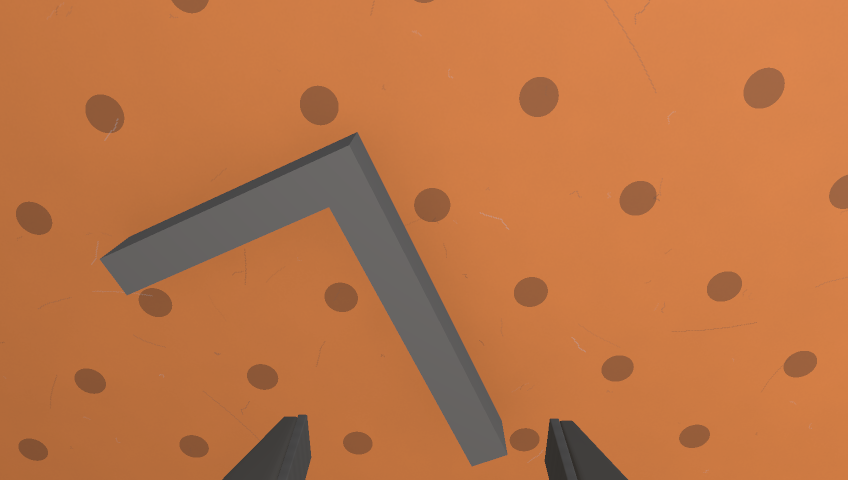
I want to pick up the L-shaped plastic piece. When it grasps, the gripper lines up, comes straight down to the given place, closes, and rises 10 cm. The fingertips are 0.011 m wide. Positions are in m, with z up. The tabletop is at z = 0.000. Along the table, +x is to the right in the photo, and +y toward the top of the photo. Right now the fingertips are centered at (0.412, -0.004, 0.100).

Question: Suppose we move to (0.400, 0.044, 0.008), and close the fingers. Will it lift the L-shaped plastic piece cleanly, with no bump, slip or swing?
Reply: No.

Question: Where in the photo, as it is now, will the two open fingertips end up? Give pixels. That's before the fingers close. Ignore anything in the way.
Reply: (319, 100) and (463, 101)

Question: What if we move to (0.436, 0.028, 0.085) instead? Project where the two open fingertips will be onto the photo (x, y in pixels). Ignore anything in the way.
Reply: (438, 246) and (673, 249)

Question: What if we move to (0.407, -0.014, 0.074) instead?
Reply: (314, 388) and (500, 391)

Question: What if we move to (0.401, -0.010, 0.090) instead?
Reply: (269, 419) and (481, 422)
